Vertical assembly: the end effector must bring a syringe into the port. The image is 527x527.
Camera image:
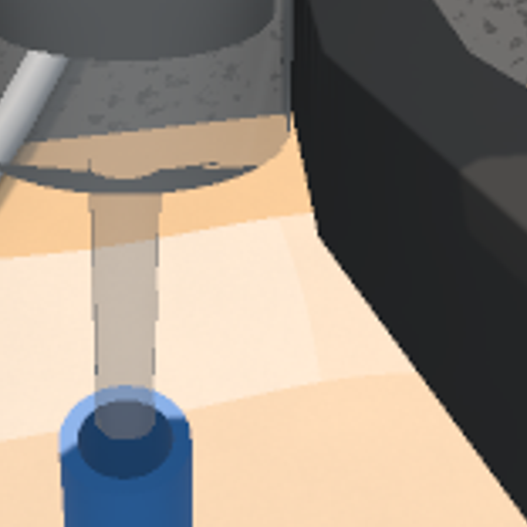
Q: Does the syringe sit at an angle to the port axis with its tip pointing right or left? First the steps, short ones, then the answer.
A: Tip at (125, 423)
20 mm back along its center line: (125, 167)
If it were straight, that would be at (116, 222)
The difference has a component of 11.0 px right
At about 14.49 px/mm, that's 11.0 / 14.49 = 0.8 mm
Its top leans asin(0.8 / 20) = 2° that way, so its tip points left
Answer: Left

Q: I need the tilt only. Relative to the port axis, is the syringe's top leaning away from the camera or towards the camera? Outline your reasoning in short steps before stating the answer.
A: Tip at (125, 423)
20 mm back along its center line: (125, 167)
If it were straight, that would be at (116, 222)
The difference has a component of 65.9 px away from the camera
At about 10.31 px/mm, that's 65.9 / 10.31 = 6.4 mm
Its top leans asin(6.4 / 20) = 19° that way, so its tip points towards the camera
Answer: Away

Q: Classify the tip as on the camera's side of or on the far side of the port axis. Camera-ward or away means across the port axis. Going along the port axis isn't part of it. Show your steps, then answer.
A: Tip at (125, 423), port at (125, 438)
Gap along the axis ≈ 0.8 mm
Pushed straight in, it lands at (125, 431)
Its miss has a component of 7.4 px away from the camera
Scale that way ≈ 11.26 px/mm
Offset = 7.4 / 11.26 = 0.7 mm
Answer: Far side

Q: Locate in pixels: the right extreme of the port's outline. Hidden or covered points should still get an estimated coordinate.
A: (173, 436)

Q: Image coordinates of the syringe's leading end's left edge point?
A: (97, 424)

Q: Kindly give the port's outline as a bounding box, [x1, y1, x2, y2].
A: [77, 400, 172, 478]

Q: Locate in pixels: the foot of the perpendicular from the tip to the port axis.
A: (124, 431)
